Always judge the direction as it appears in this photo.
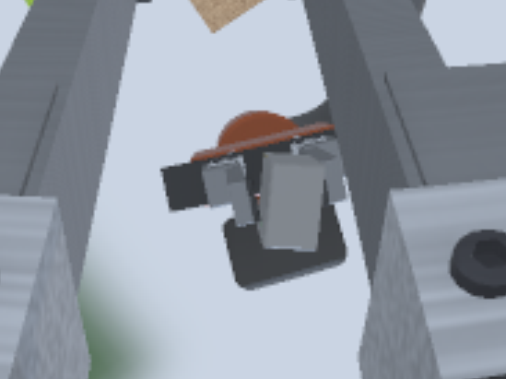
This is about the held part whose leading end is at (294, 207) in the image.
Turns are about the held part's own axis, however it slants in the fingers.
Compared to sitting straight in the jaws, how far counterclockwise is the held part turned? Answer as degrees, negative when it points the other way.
-18
